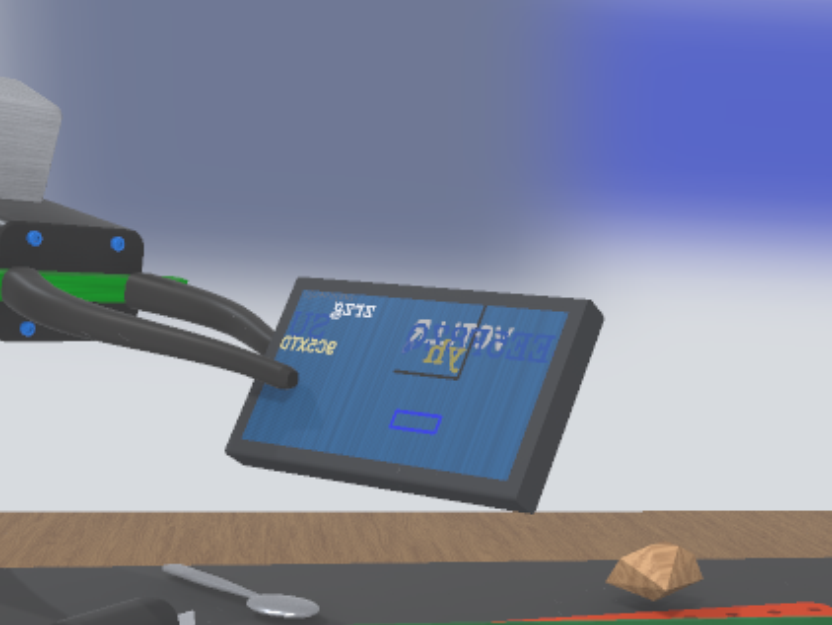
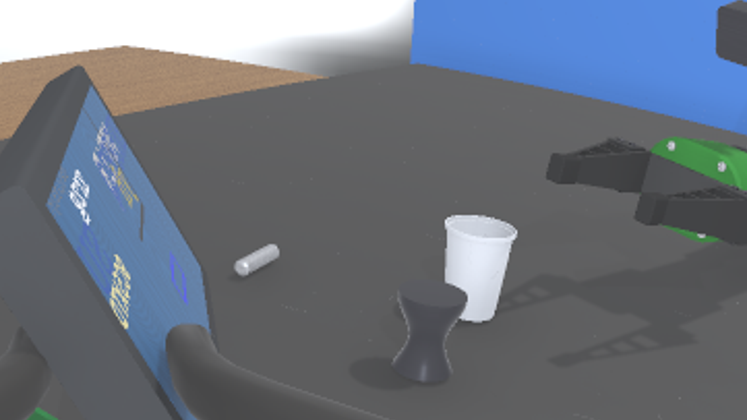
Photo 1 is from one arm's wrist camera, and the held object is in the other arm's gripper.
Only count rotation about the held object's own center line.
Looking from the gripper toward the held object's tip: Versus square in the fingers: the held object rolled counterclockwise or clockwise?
counterclockwise
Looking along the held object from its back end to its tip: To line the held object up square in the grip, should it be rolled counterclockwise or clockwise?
clockwise
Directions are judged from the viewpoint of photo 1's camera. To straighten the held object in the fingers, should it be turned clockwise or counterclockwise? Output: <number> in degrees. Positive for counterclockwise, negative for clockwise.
31
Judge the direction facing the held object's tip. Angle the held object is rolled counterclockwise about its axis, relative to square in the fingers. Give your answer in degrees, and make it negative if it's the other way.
-31
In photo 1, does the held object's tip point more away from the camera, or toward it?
toward
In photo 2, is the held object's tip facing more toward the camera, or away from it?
away
